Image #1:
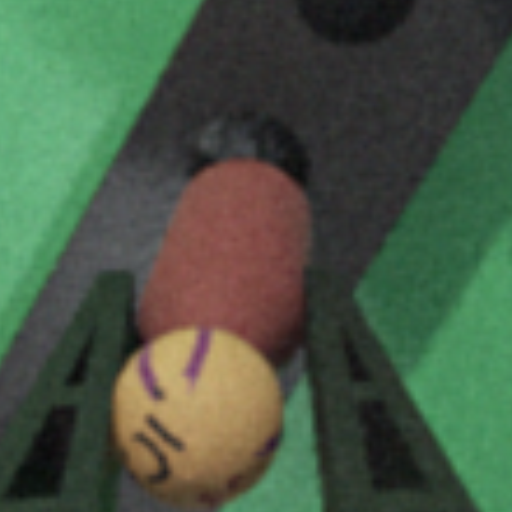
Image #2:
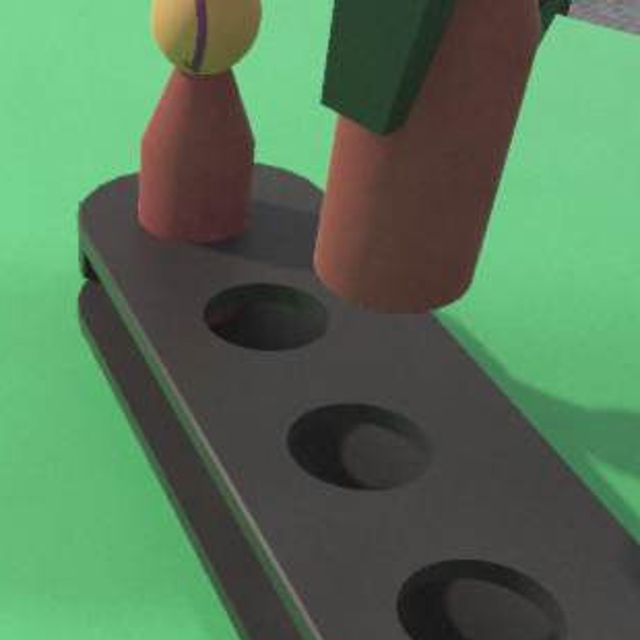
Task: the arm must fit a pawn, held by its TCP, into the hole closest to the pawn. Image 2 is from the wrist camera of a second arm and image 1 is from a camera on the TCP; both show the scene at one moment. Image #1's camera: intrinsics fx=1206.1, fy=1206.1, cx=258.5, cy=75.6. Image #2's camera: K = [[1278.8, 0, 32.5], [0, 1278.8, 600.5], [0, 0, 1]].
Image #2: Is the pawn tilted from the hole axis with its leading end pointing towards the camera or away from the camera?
Away
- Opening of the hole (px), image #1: (249, 171)
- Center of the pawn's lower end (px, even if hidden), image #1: (243, 224)
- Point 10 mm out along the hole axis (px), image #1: (247, 191)
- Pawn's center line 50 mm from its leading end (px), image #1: (190, 447)
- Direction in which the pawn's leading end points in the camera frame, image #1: [0.08, -0.26, 0.96]
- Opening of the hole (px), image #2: (359, 445)
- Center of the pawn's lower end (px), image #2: (392, 269)
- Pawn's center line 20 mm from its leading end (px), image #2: (430, 95)
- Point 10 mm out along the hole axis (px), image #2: (372, 376)
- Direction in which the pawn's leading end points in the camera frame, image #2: [0.03, 0.65, 0.76]
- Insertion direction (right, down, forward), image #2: [0.03, 0.71, 0.70]
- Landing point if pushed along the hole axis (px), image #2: (358, 445)
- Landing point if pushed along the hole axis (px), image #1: (249, 171)
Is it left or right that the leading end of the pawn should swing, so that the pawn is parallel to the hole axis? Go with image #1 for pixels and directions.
Left
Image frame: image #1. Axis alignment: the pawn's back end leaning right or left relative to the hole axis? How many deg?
Left, 3 deg
